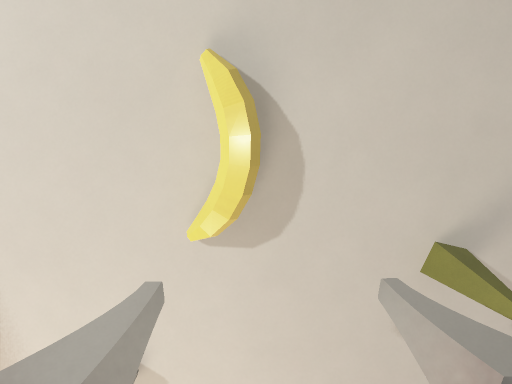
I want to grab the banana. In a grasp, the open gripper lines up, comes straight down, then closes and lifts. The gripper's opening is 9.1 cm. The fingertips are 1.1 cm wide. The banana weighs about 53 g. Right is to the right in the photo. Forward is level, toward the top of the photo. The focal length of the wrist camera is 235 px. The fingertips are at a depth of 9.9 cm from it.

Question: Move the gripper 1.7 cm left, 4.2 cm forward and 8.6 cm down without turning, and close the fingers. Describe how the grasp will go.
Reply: It's held firmly, and lifts cleanly.
